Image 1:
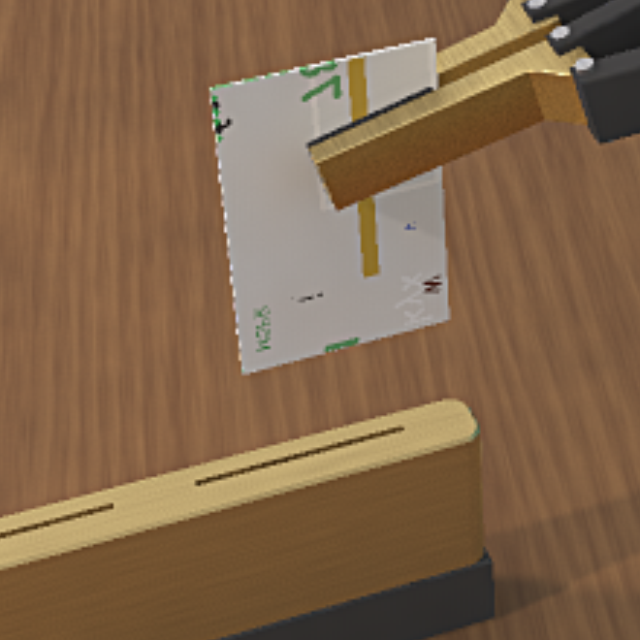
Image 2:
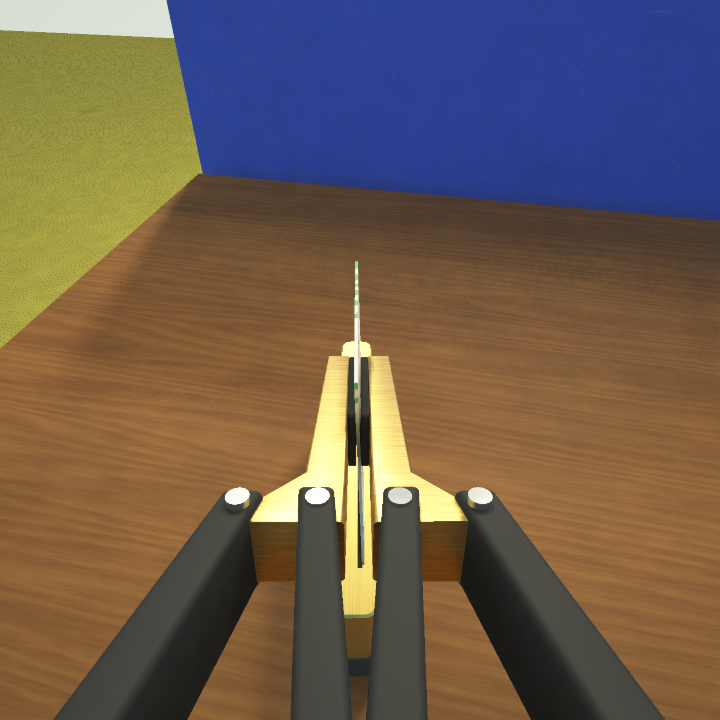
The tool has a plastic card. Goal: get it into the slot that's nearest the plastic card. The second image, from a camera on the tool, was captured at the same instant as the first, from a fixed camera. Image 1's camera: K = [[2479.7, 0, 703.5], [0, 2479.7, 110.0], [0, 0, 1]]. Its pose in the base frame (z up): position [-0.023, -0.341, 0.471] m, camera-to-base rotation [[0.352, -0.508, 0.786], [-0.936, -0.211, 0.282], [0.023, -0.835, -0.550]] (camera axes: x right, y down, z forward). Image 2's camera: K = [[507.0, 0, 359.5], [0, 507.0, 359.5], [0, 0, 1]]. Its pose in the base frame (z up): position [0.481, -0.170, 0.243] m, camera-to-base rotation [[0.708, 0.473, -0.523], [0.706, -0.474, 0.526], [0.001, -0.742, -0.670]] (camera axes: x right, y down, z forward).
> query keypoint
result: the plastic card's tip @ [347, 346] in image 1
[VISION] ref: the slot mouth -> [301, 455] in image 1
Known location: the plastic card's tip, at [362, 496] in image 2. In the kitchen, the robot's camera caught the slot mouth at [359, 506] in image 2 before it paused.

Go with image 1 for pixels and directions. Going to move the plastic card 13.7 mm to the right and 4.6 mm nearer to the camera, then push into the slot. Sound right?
Not yet. That move goes the wrong way. Shift the plastic card 13.7 mm to the left and 4.6 mm nearer to the camera. Then push it straight in.
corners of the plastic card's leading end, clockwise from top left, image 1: [247, 371], [443, 319], [444, 322], [248, 373]
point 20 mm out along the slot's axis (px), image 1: [295, 395]
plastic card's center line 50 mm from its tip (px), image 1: [334, 187]
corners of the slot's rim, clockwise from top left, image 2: [357, 456], [361, 456], [362, 567], [357, 567]
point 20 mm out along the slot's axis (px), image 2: [359, 480]
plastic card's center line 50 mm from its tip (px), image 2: [359, 405]
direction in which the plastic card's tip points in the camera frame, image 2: [0.02, 0.75, 0.66]
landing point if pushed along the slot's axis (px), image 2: [362, 537]
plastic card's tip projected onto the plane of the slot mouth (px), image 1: [353, 438]
